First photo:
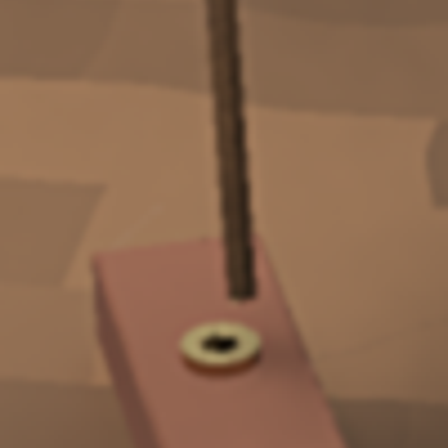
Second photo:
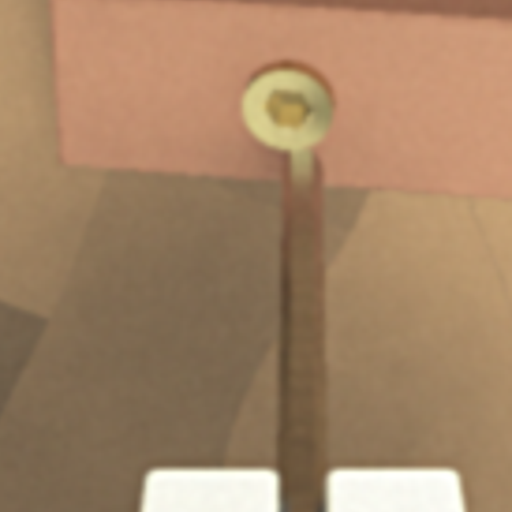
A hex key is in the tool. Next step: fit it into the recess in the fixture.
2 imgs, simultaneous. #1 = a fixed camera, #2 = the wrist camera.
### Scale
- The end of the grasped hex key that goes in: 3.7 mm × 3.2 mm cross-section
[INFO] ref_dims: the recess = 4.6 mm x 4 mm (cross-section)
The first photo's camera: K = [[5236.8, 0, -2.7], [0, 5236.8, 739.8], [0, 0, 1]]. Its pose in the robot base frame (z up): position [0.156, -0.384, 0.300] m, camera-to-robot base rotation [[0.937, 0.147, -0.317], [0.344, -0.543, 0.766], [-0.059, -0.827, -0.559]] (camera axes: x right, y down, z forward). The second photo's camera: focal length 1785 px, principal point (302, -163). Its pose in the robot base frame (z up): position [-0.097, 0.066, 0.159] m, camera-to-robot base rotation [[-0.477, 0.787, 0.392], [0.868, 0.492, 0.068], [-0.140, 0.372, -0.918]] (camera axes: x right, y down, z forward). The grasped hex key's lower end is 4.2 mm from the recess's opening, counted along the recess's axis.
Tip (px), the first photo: (242, 297)
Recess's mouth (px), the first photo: (220, 342)
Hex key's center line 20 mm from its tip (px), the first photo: (229, 125)
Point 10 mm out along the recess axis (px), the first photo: (217, 263)
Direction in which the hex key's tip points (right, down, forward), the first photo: [0.09, 0.89, 0.44]
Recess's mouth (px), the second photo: (287, 110)
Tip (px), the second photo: (302, 162)
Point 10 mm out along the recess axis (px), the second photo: (271, 167)
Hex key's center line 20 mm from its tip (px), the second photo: (302, 293)
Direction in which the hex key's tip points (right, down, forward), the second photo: [0.00, -0.37, 0.93]
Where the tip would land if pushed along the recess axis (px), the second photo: (308, 139)
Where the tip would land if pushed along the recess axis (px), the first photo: (243, 330)

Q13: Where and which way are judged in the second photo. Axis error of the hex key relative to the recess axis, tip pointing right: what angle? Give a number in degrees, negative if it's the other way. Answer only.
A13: -8

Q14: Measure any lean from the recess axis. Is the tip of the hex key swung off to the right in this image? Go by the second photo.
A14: No.

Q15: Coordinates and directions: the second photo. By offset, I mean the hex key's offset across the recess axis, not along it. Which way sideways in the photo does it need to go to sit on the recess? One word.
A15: left

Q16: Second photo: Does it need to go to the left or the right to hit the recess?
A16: left

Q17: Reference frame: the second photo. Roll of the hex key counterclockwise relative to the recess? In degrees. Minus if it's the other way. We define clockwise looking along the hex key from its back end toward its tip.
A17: 0

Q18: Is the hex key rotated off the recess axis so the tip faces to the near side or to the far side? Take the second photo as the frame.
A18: Far side

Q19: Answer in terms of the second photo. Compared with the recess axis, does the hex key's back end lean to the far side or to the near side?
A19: Near side

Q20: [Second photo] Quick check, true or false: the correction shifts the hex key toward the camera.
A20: True

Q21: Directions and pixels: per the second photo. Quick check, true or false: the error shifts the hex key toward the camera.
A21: False
